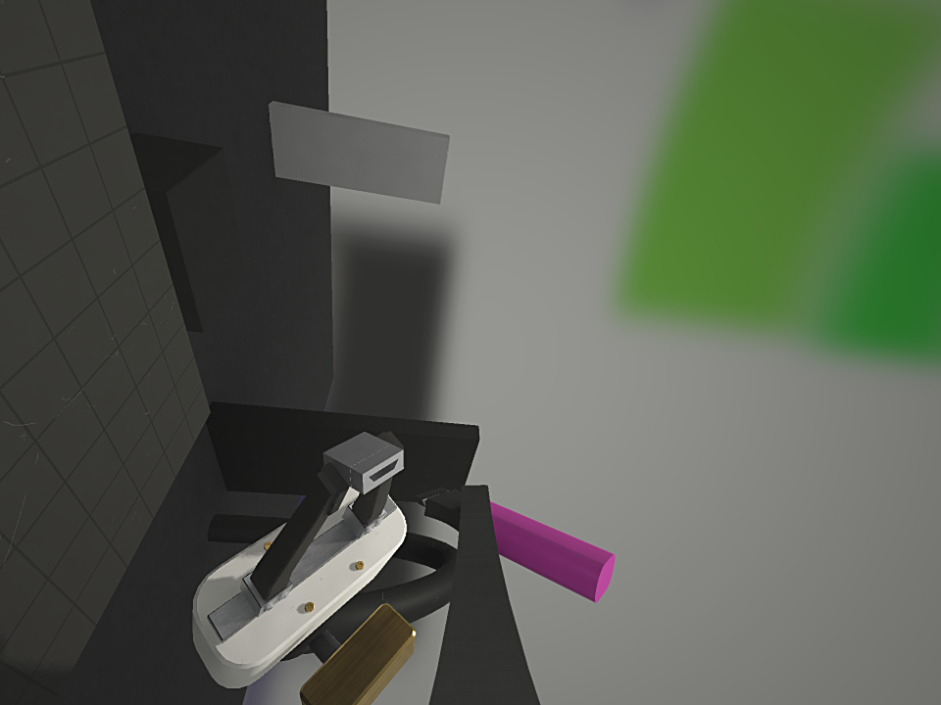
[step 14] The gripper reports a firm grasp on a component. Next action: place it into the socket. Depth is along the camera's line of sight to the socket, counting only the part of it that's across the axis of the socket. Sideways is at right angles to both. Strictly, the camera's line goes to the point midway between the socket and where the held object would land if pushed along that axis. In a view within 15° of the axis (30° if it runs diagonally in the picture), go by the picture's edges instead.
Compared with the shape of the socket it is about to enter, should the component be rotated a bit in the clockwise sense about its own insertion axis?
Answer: No
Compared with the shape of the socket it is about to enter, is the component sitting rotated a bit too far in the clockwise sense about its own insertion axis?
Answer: Yes
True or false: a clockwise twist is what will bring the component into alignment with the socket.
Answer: False
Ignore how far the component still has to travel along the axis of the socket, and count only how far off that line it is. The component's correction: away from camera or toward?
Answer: Away from the camera.
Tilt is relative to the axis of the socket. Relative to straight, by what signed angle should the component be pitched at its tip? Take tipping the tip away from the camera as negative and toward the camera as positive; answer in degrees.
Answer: +2.4°
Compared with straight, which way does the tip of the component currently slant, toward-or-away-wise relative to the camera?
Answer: Away from the camera
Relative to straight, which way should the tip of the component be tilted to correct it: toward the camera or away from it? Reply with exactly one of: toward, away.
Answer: toward
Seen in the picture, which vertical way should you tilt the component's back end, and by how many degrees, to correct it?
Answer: Down, 2.3°
